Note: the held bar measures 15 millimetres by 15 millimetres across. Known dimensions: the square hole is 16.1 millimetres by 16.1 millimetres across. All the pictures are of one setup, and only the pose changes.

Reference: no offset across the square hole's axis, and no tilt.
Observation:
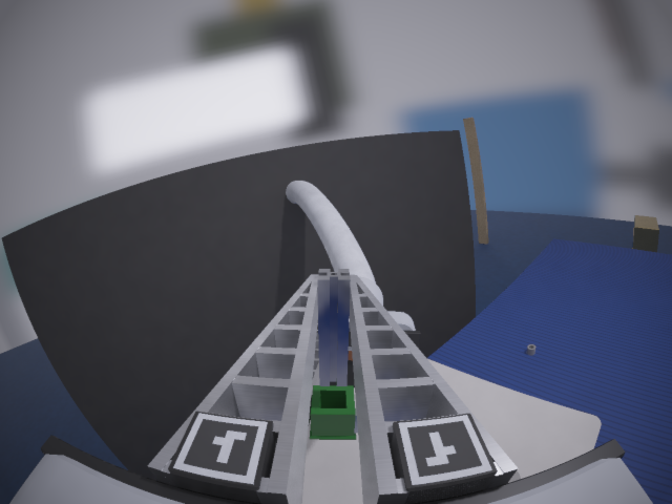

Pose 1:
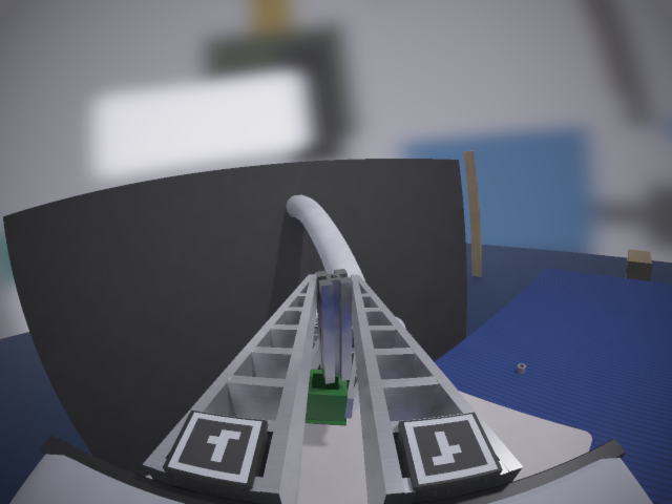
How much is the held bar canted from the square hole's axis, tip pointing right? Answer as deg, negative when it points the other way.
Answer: +5

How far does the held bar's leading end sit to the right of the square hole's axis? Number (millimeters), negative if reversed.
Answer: +5.5

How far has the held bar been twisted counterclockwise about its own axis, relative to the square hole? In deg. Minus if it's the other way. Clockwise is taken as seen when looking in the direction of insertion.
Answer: +13
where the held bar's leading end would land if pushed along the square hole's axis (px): (334, 382)
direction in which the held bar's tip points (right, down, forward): [0.01, 0.93, 0.37]

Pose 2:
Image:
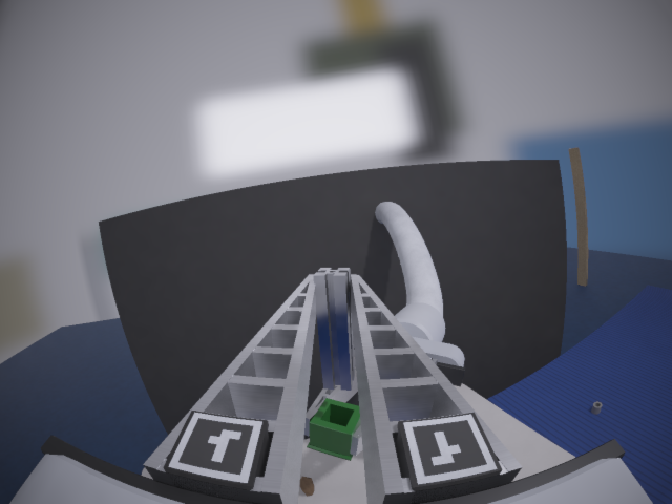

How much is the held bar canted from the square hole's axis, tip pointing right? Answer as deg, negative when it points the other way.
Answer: +6

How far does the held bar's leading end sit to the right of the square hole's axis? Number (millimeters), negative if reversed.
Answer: +0.1

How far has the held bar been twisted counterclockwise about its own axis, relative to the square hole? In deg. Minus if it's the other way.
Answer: +10
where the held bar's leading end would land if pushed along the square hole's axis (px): (338, 414)
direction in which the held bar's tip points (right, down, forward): [0.06, 0.98, 0.18]

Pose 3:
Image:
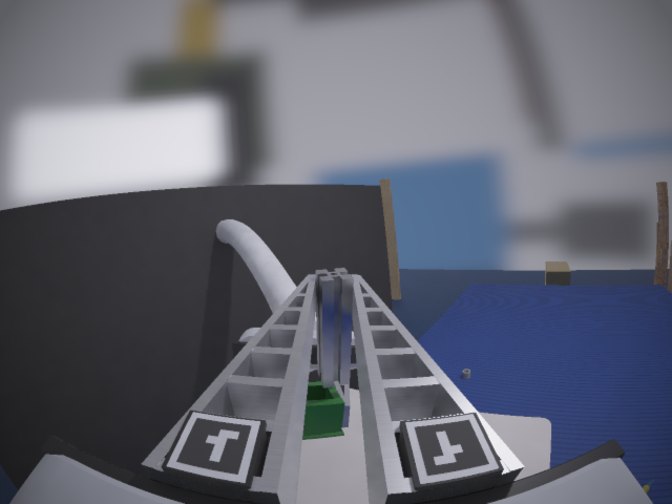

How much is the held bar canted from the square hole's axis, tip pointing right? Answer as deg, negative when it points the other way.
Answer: +4

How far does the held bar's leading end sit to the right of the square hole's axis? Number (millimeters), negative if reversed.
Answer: +8.8

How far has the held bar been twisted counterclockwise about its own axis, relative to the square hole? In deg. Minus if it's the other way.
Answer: -1
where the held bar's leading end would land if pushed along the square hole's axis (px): (332, 390)
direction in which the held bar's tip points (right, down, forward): [-0.01, 0.96, 0.28]

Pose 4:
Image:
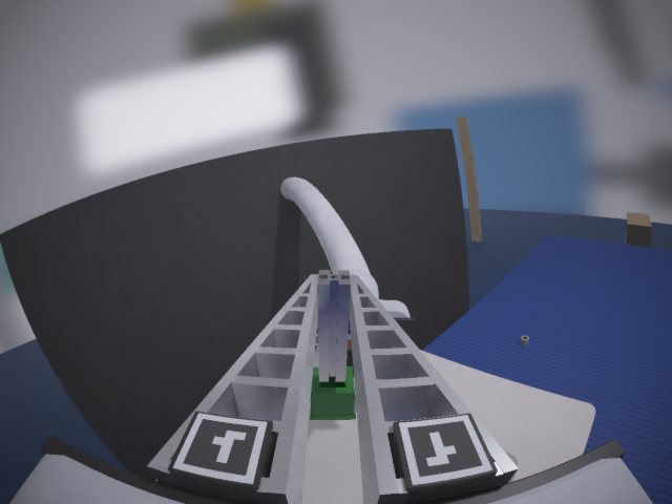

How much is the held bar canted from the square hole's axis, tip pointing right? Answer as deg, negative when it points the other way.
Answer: -1

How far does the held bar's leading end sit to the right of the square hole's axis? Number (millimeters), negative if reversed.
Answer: -0.3

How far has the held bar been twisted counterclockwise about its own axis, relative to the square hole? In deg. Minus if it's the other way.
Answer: -1
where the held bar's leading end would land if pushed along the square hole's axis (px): (332, 384)
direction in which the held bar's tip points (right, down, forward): [-0.02, 0.92, 0.38]

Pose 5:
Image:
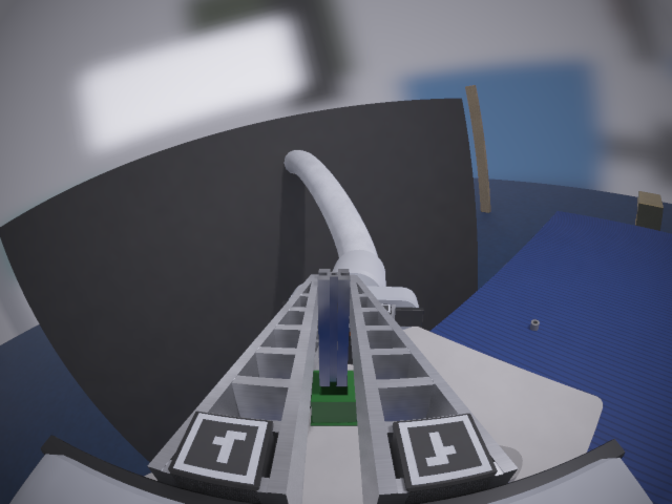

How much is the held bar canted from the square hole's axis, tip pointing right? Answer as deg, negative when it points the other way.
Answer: -1

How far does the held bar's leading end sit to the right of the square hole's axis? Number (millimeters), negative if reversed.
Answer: -0.4

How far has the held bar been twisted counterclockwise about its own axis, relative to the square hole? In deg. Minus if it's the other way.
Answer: 0
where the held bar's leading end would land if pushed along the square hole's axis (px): (333, 384)
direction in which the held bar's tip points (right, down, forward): [-0.01, 0.96, 0.28]

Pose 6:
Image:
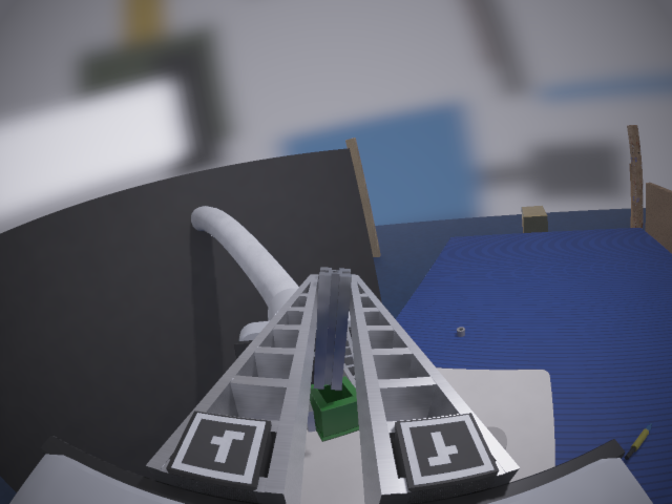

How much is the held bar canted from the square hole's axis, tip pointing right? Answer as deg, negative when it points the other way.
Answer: -6

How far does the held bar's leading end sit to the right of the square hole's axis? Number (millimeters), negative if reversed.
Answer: -3.5

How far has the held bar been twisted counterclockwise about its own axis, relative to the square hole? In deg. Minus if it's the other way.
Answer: -23
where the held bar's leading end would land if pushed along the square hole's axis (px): (328, 393)
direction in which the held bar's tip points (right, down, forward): [-0.07, 0.98, 0.19]
